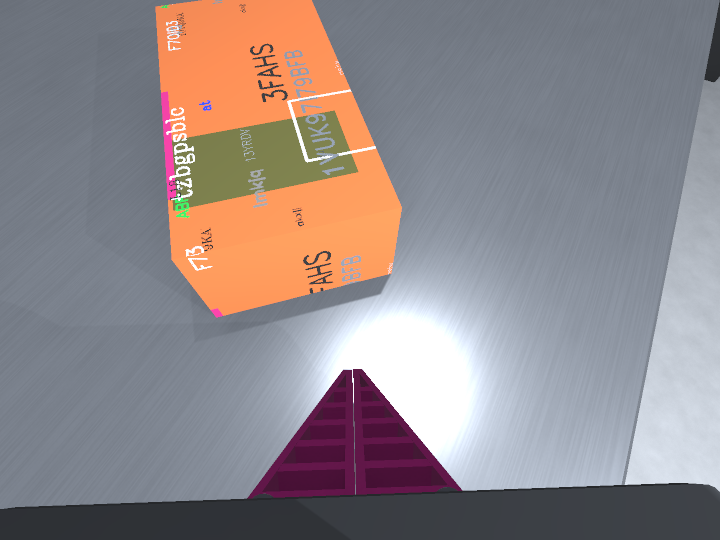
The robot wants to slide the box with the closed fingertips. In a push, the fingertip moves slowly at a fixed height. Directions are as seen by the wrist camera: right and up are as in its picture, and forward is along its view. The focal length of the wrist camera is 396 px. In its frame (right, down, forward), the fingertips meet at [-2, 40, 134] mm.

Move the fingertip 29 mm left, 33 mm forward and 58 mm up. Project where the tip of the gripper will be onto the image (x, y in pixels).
[284, 228]

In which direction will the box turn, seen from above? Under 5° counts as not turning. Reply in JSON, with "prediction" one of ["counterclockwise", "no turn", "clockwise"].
{"prediction": "no turn"}
